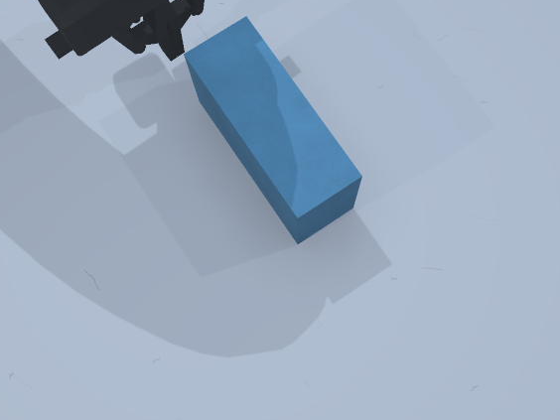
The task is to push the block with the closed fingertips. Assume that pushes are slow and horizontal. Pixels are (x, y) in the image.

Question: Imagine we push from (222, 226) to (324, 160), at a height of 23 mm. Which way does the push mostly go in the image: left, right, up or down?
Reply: right

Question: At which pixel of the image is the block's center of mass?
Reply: (273, 135)

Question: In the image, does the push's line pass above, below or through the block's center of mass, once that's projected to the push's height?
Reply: Below it

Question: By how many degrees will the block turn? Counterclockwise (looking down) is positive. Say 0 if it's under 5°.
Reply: 53
